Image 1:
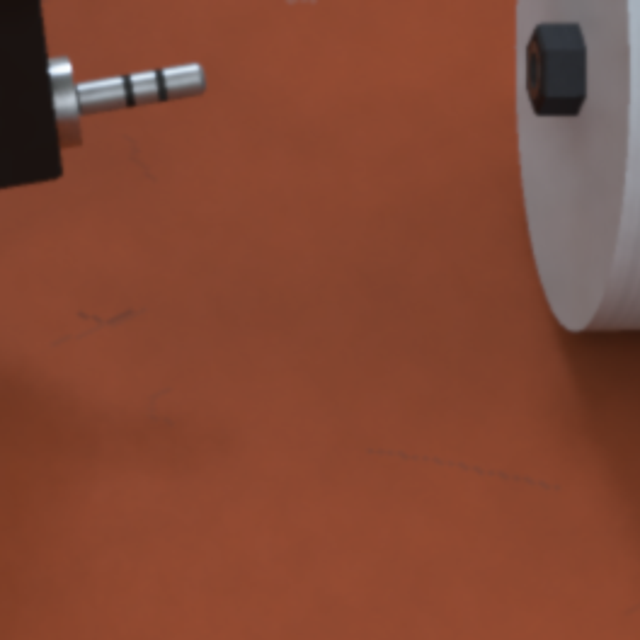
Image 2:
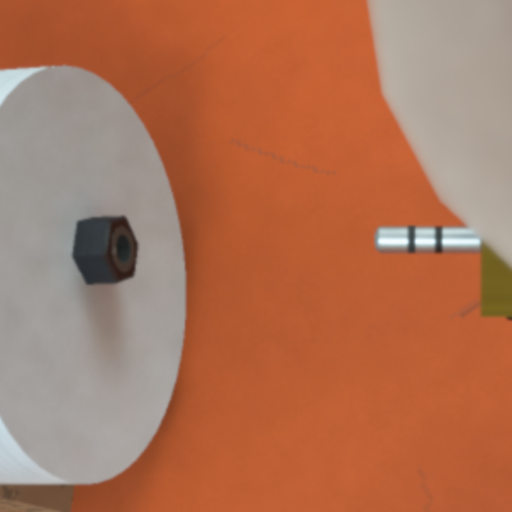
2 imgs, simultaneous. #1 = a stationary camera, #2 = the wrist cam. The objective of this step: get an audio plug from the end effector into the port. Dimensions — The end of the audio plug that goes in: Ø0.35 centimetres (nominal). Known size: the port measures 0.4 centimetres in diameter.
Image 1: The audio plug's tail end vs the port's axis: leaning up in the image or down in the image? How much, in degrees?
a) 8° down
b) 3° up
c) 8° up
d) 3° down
a
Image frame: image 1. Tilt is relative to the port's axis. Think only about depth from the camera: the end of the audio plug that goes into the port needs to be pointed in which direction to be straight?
Away from the camera
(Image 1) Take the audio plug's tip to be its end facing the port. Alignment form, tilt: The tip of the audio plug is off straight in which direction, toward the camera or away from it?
The tip is off straight by 4° toward the camera.
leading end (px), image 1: (204, 78)
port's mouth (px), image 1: (534, 70)
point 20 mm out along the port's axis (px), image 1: (348, 74)
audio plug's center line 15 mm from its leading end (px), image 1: (64, 102)
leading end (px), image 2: (375, 239)
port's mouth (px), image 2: (123, 249)
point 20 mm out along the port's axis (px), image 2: (262, 244)
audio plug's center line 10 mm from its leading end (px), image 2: (453, 239)
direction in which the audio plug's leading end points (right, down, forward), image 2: [-1.00, -0.01, 0.03]
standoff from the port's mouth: 35.6 mm
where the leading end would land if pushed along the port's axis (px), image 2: (123, 248)
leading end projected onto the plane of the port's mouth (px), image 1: (534, 70)
